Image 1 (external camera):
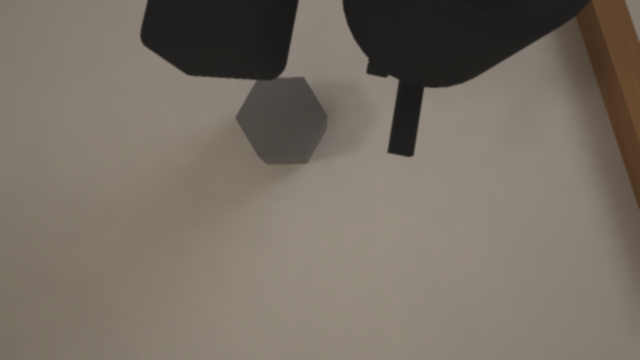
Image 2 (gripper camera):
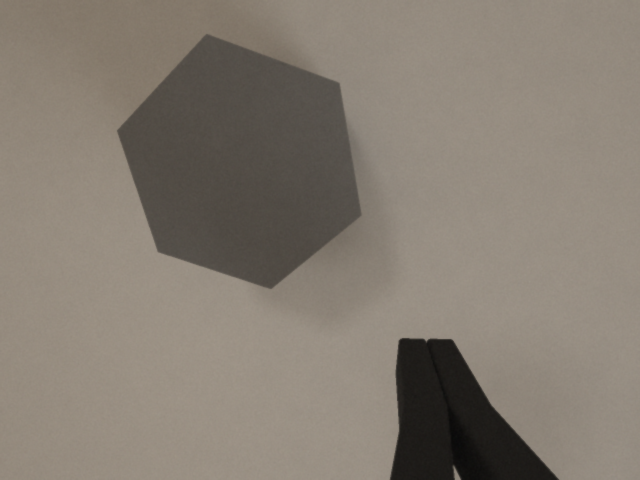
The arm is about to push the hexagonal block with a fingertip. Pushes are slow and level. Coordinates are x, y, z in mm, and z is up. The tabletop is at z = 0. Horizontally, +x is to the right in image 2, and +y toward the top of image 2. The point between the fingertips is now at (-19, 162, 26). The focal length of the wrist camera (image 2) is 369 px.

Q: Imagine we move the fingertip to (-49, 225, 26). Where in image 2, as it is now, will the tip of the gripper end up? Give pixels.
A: (305, 92)

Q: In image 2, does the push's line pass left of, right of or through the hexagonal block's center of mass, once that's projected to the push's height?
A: Right of it

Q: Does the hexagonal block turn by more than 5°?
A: Yes.

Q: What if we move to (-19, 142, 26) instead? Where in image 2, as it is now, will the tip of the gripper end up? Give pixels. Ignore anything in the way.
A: (417, 423)

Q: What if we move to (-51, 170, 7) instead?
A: (304, 295)

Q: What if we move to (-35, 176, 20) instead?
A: (360, 298)
